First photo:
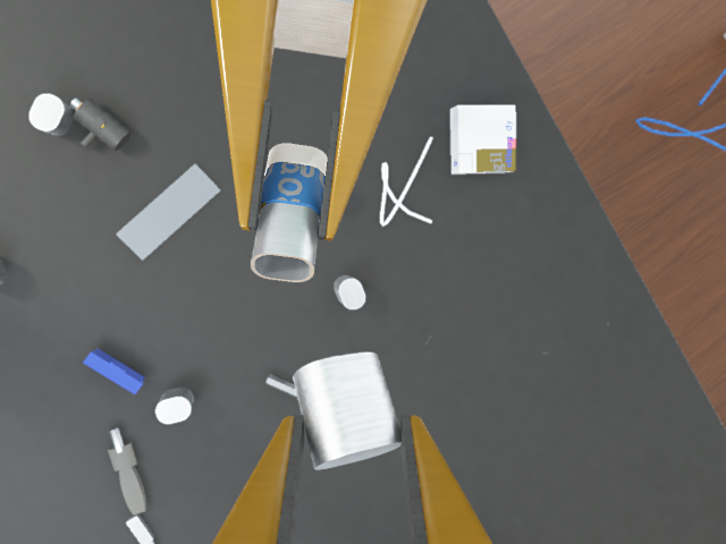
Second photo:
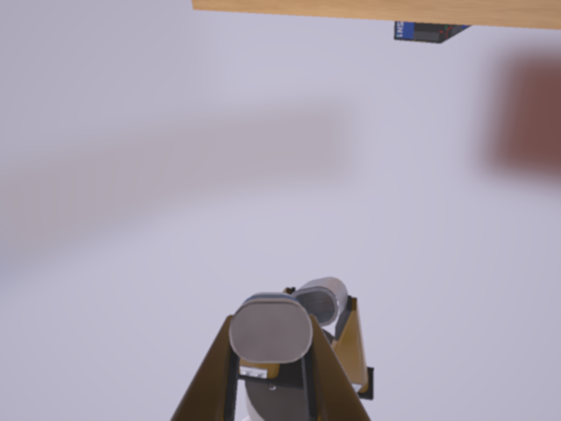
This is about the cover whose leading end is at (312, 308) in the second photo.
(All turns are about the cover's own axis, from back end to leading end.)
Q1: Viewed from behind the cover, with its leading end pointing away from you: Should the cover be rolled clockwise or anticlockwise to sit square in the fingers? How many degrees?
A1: Anticlockwise, 22.7°
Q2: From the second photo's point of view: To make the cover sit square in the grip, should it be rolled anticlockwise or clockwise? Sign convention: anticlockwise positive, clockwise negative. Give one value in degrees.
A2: -22.7
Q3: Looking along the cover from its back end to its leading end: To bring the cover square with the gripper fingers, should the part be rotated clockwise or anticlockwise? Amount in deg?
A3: Anticlockwise, 22.7°
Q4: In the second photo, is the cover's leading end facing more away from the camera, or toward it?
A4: Toward
